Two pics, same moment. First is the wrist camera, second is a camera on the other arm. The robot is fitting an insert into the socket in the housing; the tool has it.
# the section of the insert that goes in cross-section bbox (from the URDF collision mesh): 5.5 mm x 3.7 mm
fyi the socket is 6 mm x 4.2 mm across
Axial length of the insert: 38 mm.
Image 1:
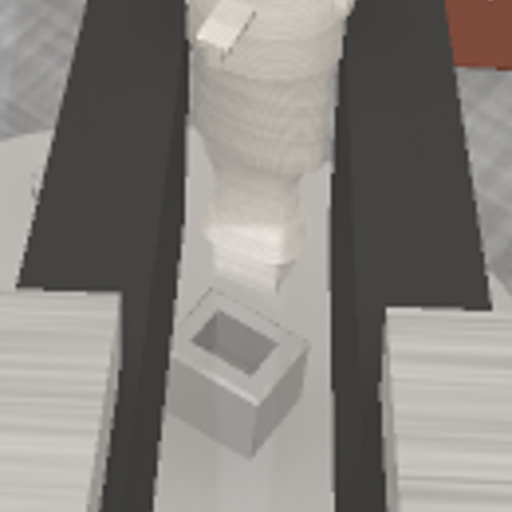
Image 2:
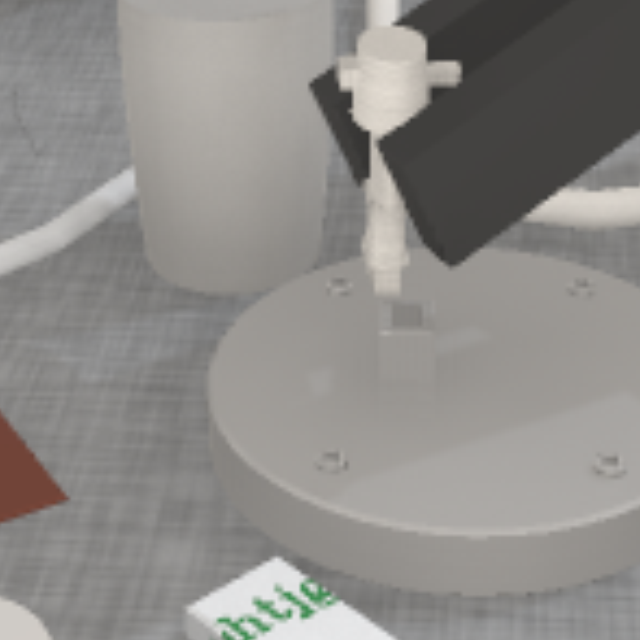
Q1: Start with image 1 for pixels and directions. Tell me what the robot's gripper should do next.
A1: Tilt the insert's top 3° to the right, pivoting on its tip. Roll it 8° clockwise, as seen from its top. Shift the insert 1 mm to the left and 3 mm toward the viewer. Then guide it straight in.
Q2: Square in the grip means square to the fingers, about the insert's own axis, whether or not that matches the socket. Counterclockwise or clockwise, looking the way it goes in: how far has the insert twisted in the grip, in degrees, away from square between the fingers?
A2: clockwise, 23 degrees
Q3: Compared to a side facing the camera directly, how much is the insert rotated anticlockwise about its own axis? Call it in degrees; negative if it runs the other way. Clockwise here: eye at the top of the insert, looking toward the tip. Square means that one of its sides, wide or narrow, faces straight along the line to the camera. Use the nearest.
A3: -23
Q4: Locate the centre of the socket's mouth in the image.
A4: (234, 342)
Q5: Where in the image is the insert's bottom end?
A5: (254, 269)
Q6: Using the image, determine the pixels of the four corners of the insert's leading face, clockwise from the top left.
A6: (233, 241), (294, 264), (275, 296), (213, 273)
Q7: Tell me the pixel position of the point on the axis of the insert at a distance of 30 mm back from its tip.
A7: (265, 5)
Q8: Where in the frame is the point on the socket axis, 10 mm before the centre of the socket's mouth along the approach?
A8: (244, 266)
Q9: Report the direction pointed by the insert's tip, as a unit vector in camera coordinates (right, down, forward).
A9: [0.00, 0.66, 0.75]
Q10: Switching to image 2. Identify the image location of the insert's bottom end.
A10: (384, 283)
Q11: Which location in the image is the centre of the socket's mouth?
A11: (406, 315)
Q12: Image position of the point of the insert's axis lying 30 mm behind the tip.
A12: (390, 98)
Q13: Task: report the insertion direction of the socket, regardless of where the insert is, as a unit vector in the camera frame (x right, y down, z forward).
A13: [0.03, 0.86, 0.51]
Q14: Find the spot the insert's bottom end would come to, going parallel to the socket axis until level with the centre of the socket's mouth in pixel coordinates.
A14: (383, 318)
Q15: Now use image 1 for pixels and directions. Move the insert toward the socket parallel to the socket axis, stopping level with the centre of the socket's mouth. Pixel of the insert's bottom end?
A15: (248, 312)
